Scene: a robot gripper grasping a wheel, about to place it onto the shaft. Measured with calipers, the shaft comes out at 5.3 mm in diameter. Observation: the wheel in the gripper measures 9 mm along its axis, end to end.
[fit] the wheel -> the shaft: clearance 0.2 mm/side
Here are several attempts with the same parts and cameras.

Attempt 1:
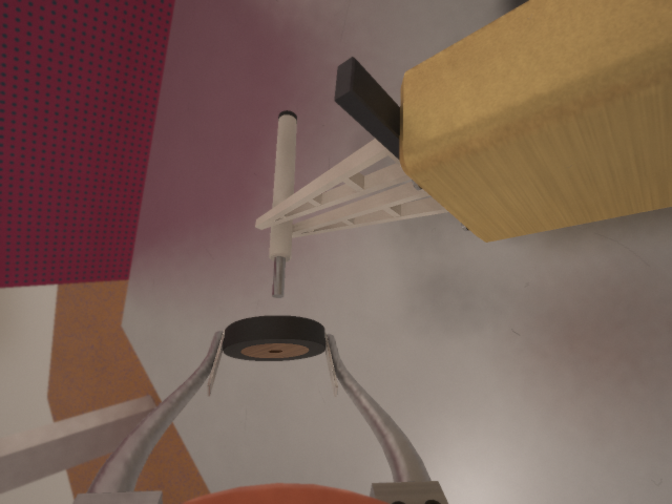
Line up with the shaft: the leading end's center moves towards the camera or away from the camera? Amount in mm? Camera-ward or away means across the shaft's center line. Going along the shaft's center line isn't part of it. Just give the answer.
Away, 2.0 mm
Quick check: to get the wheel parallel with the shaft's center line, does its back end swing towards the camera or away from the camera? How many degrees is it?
Away, 2 degrees
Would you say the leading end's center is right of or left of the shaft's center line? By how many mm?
Left, 0.1 mm
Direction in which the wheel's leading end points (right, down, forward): [-0.05, -0.89, 0.46]

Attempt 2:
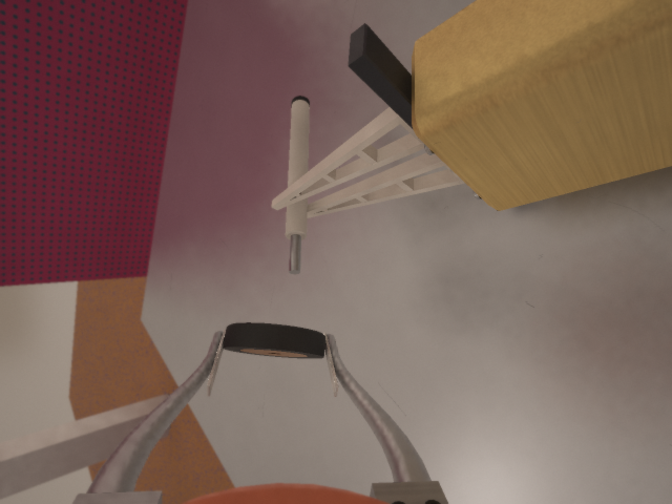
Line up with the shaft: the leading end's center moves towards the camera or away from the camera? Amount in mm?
Away, 1.2 mm
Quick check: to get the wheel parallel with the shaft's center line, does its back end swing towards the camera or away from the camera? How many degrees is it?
Towards, 6 degrees
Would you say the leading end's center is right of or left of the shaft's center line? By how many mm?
Left, 6.6 mm
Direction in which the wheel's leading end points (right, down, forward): [0.08, -0.94, 0.35]

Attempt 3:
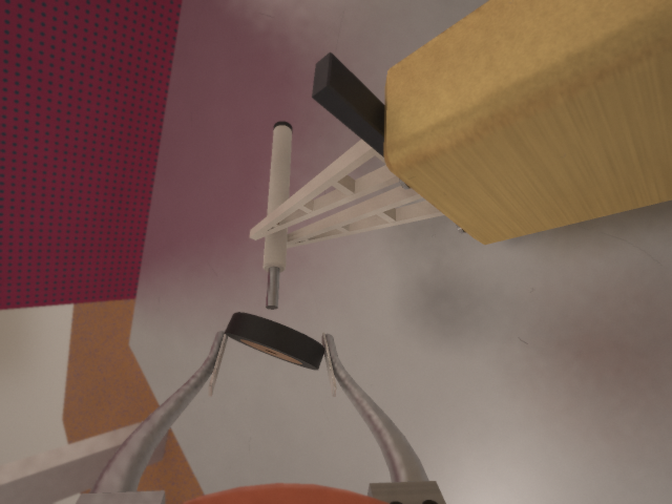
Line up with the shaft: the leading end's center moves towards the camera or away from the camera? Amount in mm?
Towards, 0.9 mm
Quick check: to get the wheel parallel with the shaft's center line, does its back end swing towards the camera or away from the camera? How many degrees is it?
Towards, 8 degrees
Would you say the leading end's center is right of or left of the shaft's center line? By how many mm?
Right, 4.0 mm
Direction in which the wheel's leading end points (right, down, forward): [0.34, -0.87, 0.37]

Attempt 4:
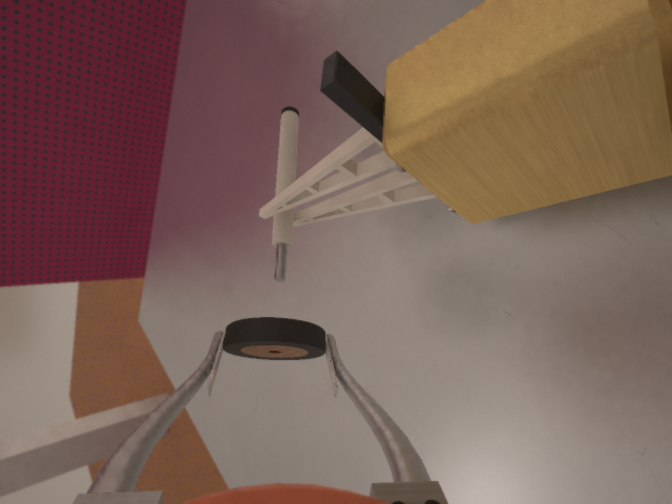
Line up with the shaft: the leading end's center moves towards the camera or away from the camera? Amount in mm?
Away, 8.7 mm
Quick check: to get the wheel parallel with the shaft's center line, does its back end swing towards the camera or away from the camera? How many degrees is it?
0 degrees
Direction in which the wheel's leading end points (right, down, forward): [0.01, -0.90, 0.43]

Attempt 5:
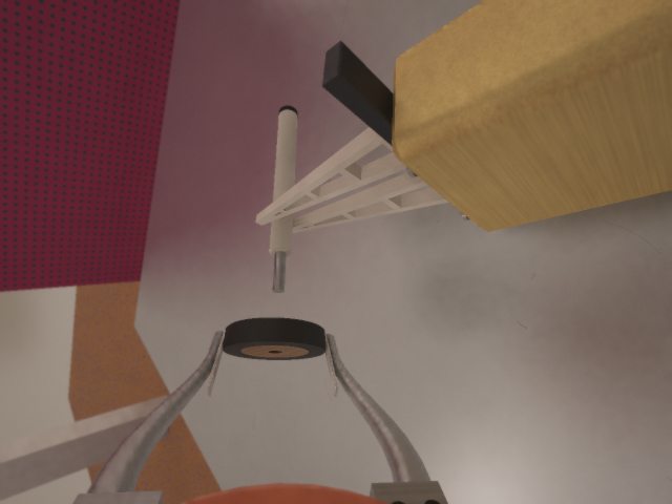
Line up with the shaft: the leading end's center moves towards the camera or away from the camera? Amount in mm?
0.0 mm
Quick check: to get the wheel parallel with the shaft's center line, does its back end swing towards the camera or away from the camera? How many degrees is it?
0 degrees
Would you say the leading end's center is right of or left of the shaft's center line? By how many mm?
0.0 mm
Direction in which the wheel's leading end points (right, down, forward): [-0.01, -0.90, 0.43]

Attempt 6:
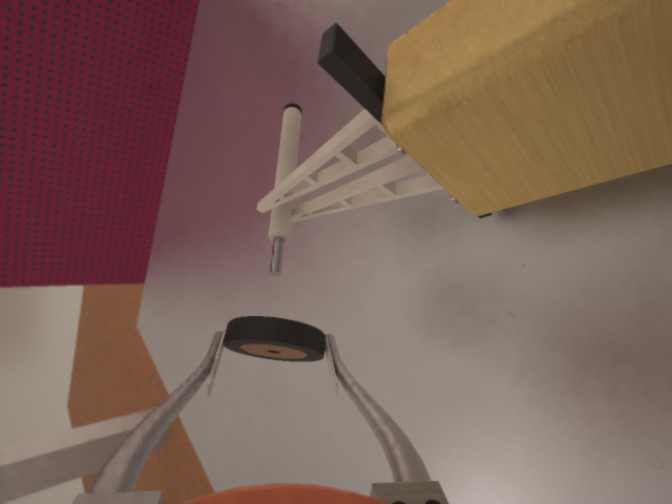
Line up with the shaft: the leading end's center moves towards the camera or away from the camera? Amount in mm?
Away, 1.0 mm
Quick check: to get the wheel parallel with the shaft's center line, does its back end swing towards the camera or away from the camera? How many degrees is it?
Towards, 2 degrees
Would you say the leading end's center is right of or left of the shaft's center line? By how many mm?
Right, 3.6 mm
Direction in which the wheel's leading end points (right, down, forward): [0.10, -0.89, 0.44]

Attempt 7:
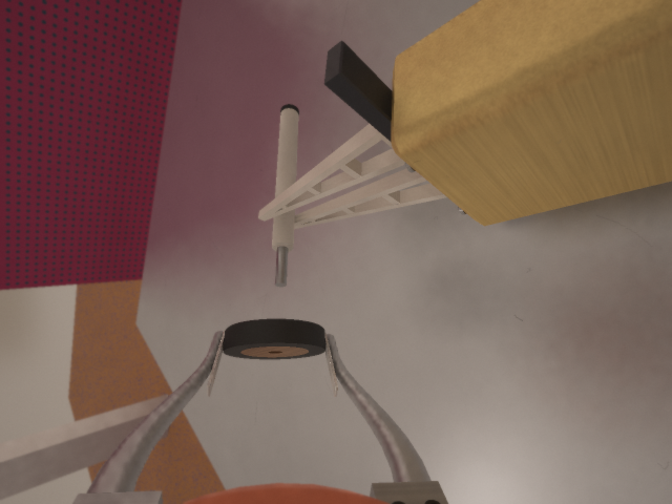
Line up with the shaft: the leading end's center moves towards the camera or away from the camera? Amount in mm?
Away, 2.5 mm
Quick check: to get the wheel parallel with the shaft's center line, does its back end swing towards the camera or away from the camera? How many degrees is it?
Towards, 1 degree
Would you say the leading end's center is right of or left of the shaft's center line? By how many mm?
Left, 1.0 mm
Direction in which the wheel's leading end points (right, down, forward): [-0.04, -0.91, 0.41]

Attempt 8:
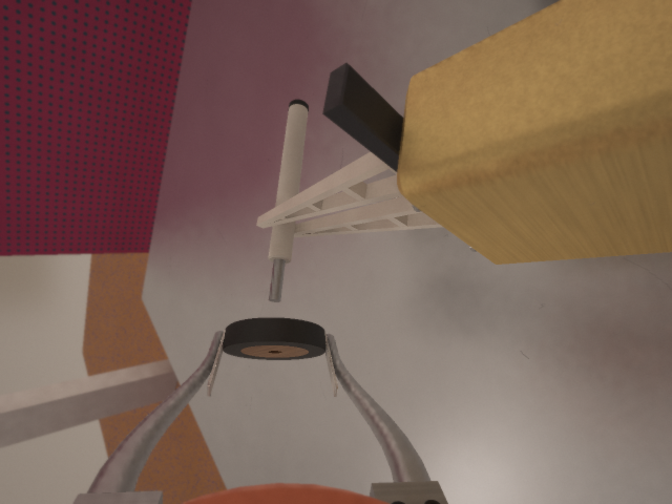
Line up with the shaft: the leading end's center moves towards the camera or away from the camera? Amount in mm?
Towards, 1.2 mm
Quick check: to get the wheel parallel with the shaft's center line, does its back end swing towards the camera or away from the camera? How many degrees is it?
Away, 5 degrees
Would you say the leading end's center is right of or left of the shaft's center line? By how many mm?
Right, 2.3 mm
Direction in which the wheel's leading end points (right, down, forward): [-0.01, -0.90, 0.43]
